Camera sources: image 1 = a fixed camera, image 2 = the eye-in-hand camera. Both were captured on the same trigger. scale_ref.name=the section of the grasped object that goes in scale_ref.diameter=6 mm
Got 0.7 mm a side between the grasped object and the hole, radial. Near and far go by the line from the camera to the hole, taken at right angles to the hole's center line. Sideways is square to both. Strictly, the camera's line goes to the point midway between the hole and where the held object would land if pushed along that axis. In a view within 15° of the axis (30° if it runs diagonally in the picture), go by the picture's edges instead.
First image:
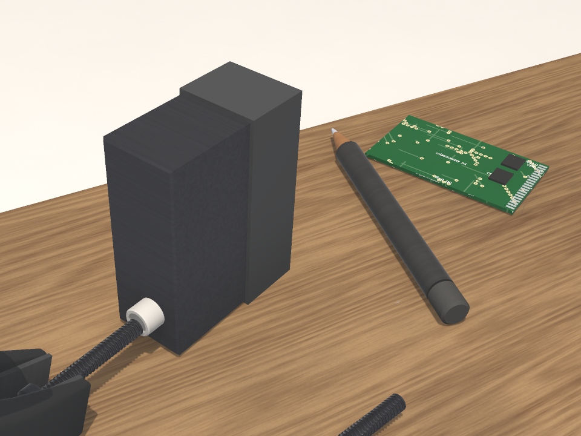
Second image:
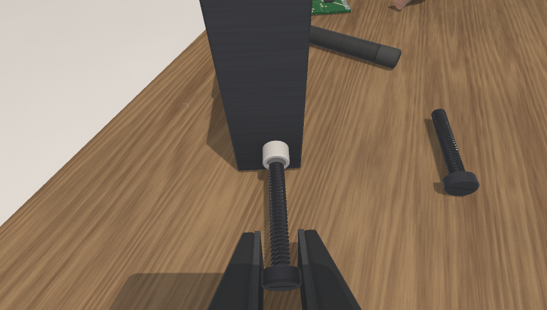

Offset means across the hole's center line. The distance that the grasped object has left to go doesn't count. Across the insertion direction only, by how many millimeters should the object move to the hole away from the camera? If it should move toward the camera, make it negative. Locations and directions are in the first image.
-1.0 mm

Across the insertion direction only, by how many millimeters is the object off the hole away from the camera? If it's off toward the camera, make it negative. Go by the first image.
+1.0 mm

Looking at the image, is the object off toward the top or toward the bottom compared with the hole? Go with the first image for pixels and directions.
It's off toward the bottom of the image.

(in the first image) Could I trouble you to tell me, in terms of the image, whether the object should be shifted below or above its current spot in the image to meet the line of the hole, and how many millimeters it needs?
Above, 0.7 mm
